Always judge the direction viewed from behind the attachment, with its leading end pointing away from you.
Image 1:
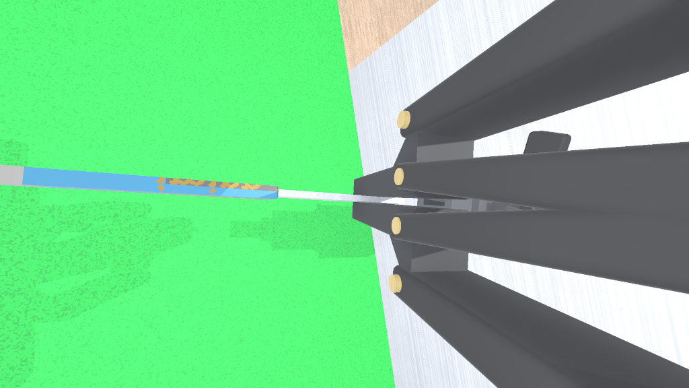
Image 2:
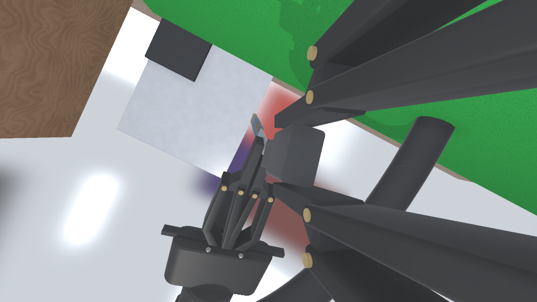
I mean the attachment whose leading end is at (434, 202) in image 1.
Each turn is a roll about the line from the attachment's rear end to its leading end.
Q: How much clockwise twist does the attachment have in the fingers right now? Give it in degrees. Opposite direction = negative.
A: 13
